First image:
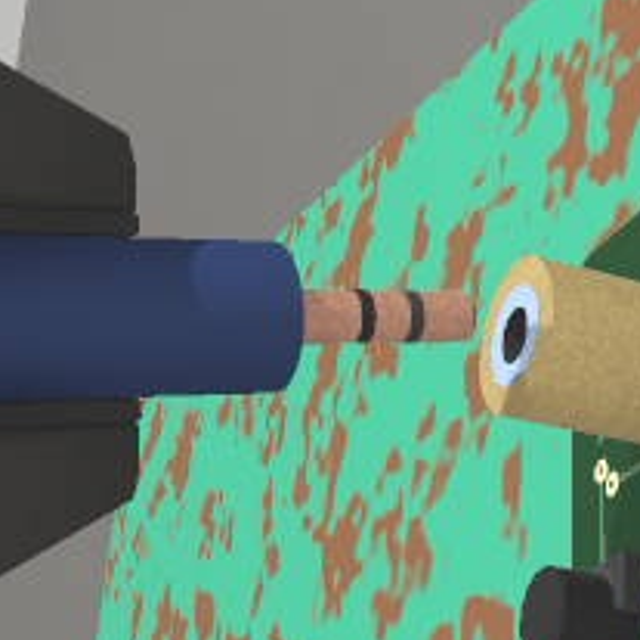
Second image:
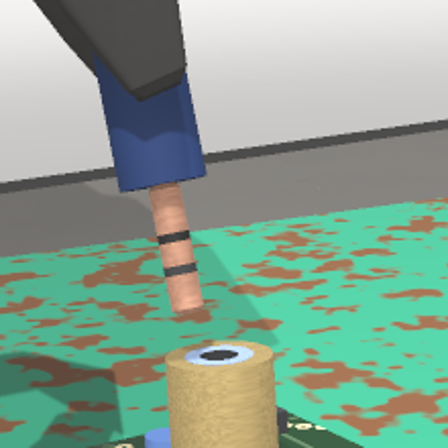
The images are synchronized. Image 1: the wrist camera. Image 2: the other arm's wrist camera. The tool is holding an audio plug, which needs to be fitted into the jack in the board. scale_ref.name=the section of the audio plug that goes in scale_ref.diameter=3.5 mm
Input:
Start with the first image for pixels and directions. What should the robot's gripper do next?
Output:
Swing the audio plug's back end 11° toward the top of the picture and 8° to the far side, pivoting on its leading end. Move the audio plug 0.6 mm toward the bottom of the picture and 3.0 mm to the far side. Then guide it straight in.
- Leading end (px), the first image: (467, 316)
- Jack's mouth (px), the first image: (515, 335)
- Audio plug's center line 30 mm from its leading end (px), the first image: (8, 317)
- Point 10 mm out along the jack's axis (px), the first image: (383, 306)
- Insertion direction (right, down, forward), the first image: [0.84, 0.19, 0.50]
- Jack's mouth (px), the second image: (219, 355)
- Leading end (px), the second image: (188, 313)
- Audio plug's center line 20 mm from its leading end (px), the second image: (152, 129)
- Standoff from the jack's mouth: 5.0 mm
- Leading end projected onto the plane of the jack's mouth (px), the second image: (191, 358)
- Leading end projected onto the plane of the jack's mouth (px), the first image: (533, 331)
